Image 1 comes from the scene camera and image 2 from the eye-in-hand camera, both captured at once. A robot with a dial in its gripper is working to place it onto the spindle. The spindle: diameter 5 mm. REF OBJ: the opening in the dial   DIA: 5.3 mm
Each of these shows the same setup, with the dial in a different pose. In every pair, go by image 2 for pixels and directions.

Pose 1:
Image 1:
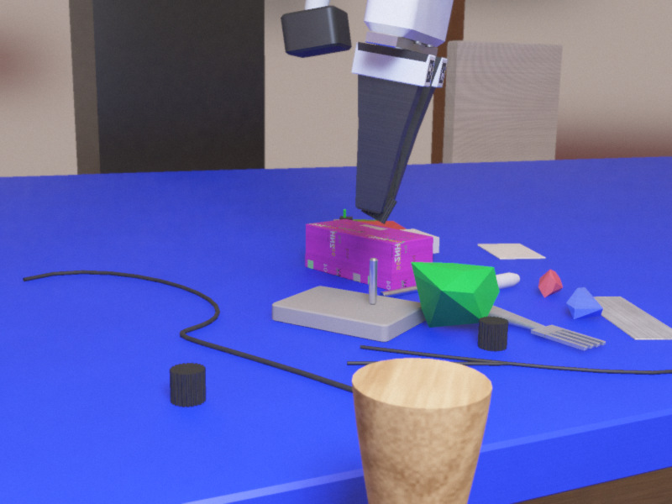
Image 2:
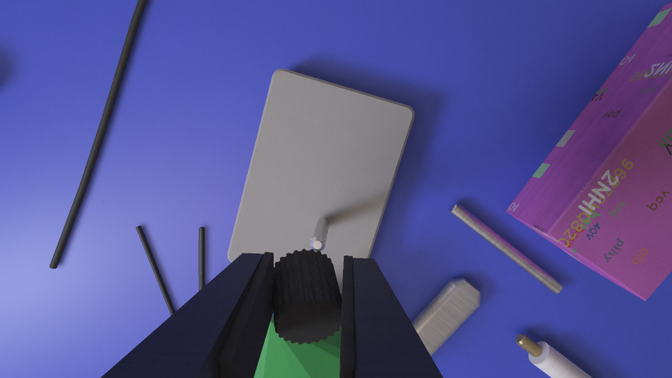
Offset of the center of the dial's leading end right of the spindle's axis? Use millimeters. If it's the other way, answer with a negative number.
-1.8
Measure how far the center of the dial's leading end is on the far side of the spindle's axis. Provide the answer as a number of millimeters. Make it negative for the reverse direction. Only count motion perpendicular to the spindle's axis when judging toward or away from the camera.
-0.3
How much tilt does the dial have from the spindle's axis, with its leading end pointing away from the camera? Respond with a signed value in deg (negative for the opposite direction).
-22
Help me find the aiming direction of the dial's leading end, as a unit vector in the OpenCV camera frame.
[-0.18, -0.57, 0.80]

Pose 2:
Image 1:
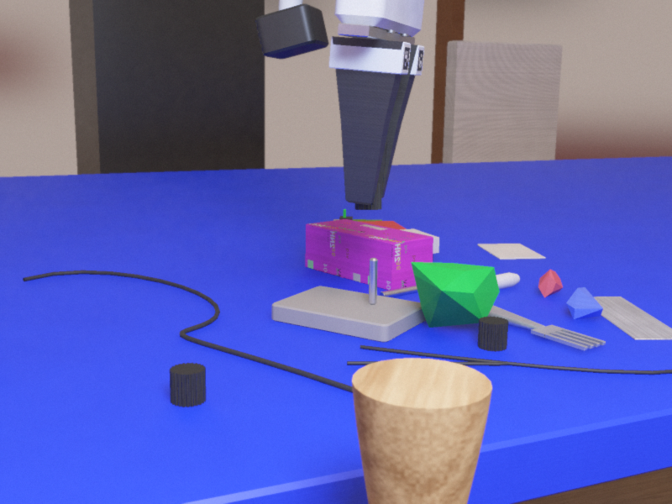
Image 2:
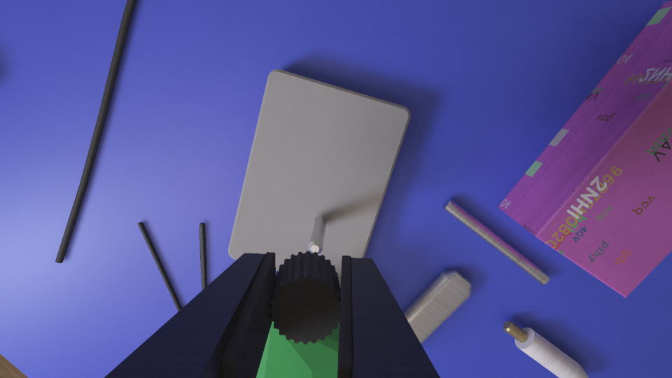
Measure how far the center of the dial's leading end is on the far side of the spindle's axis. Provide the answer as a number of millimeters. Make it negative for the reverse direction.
-4.1
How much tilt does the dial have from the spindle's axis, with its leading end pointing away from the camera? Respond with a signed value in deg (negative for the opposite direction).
4
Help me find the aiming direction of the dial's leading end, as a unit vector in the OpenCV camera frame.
[-0.07, -0.20, 0.98]
